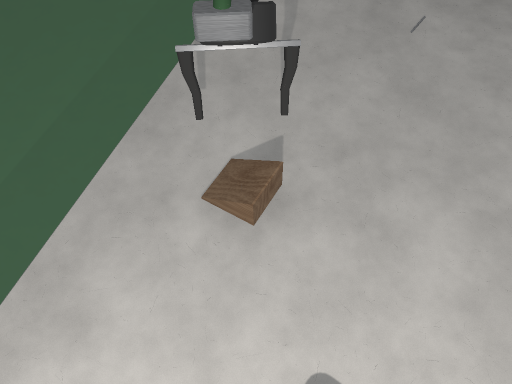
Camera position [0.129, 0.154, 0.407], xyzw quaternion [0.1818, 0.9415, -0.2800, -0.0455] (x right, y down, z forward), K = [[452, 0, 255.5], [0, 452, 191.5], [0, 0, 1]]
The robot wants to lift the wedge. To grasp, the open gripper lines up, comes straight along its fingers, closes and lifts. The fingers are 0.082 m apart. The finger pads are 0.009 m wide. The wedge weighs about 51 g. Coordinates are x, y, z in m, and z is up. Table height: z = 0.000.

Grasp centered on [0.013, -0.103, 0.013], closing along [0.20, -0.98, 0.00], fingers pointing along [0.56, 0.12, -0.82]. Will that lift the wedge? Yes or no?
No
